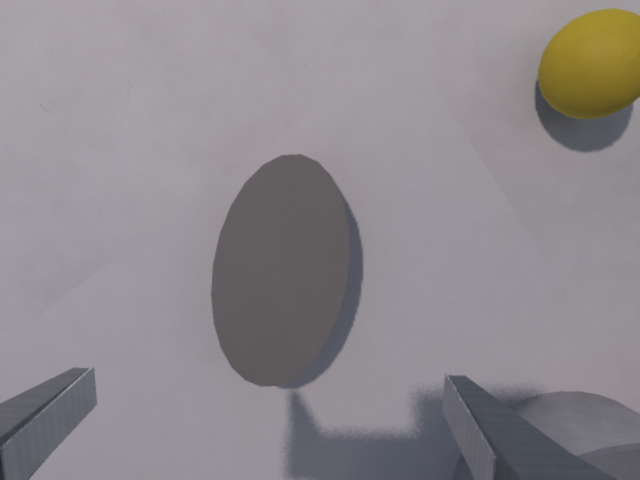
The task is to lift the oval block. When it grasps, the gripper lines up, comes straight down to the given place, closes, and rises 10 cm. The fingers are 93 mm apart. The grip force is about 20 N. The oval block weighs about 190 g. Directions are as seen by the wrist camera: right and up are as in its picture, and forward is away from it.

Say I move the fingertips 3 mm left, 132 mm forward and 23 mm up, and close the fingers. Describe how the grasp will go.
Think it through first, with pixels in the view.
Open fingertips: (211, 267) and (372, 270)
Their height above the table: 10 mm
Way in: clear.
The fingers overlap it by 20 mm from their tips.
Width at the pads: 71 mm
Once gripped, the pads press on it about 5° from head-on.
Weight: about 190 g
Center of mass: (282, 269), 2 mm horizontally from the middle of where it's gripped
The pads can hold that.
Answer: It's held firmly, and lifts cleanly.
